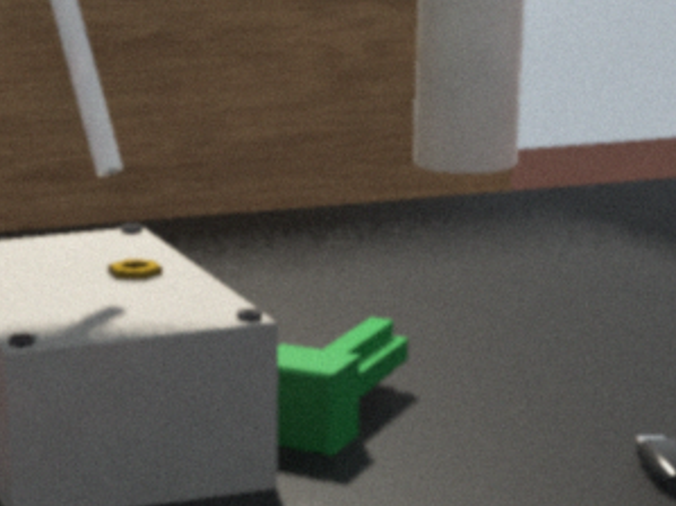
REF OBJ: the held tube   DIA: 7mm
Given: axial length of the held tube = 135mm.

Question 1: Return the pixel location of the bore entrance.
(135, 264)
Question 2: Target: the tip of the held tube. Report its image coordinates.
(109, 171)
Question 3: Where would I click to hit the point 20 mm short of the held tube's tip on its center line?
(91, 102)
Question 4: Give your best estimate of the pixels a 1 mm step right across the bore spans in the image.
3.5
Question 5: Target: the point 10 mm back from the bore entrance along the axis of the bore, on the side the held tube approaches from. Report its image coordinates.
(134, 230)
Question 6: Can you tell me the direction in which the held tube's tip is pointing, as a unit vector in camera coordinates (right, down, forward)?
[0.25, 0.96, -0.13]
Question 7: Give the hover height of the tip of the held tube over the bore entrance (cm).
2.9
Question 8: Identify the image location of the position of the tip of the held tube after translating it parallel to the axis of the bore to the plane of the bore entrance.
(112, 273)
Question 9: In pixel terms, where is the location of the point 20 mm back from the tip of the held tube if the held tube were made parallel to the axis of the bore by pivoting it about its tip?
(107, 98)
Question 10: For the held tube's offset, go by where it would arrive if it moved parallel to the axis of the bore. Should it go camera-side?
No.
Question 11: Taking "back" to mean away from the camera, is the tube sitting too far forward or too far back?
too far forward
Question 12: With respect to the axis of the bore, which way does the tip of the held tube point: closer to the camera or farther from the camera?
Closer
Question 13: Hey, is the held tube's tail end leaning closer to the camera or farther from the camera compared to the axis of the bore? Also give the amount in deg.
24° farther
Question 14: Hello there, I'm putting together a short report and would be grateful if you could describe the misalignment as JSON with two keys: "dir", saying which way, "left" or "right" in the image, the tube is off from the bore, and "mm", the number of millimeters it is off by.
{"dir": "left", "mm": 6}
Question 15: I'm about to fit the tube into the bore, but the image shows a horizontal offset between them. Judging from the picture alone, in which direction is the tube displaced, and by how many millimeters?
Left, 6 mm.
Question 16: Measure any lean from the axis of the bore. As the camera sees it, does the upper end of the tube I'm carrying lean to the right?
No
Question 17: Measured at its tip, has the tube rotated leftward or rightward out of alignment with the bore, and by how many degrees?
Rightward, 13°
